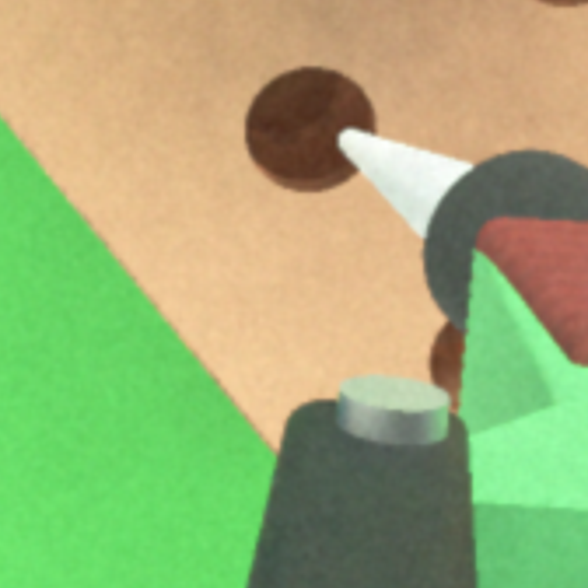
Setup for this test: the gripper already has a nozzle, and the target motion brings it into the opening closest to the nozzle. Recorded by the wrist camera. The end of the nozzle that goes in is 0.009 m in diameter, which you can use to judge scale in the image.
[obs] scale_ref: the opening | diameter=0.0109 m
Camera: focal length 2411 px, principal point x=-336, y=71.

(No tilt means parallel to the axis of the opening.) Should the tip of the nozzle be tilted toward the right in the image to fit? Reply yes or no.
yes

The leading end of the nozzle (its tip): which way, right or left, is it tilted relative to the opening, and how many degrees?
Left, 11.8°

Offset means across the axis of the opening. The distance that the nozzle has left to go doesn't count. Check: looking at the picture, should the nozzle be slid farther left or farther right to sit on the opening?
Farther left
